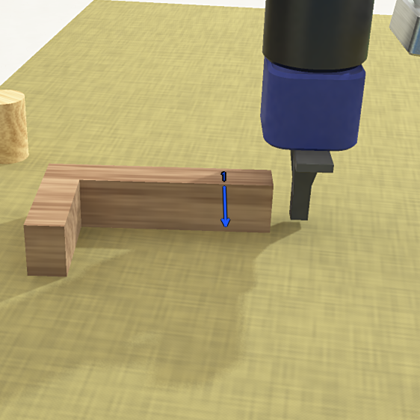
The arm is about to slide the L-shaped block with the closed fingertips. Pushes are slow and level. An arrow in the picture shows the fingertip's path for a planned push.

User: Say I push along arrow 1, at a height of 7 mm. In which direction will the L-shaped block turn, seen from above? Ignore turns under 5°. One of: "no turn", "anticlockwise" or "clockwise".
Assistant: clockwise
